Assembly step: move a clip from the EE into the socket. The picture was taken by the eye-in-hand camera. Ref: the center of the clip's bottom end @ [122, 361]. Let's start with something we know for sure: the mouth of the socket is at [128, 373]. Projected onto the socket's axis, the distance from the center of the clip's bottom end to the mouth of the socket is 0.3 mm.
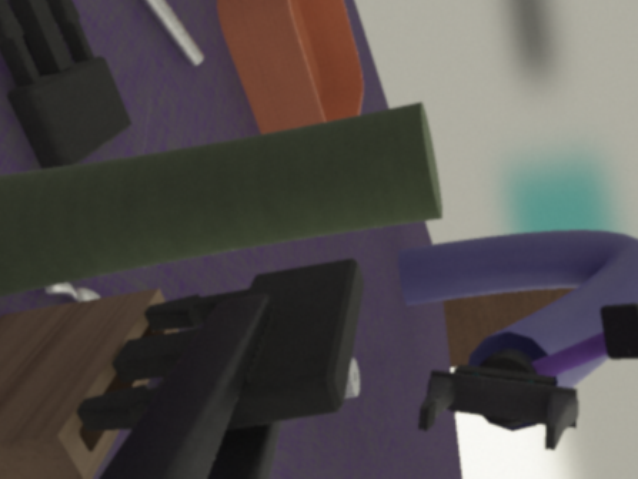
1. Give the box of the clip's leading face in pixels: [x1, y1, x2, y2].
[75, 304, 159, 432]
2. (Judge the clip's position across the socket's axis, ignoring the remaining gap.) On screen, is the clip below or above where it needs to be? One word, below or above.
above
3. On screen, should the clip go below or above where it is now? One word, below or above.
below
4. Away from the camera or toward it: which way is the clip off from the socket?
toward
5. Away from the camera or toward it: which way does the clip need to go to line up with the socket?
away
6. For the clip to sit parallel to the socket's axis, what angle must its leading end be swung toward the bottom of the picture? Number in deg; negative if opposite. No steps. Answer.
0
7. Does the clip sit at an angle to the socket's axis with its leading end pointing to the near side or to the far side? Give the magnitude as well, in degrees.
1° to the far side
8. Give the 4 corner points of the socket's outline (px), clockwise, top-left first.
[158, 309], [167, 328], [90, 454], [77, 432]
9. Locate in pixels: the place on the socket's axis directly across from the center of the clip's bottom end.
[129, 373]
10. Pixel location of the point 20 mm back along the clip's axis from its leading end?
[222, 345]
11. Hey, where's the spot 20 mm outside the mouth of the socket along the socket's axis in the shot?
[227, 357]
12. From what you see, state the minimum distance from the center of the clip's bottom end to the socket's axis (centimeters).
0.33
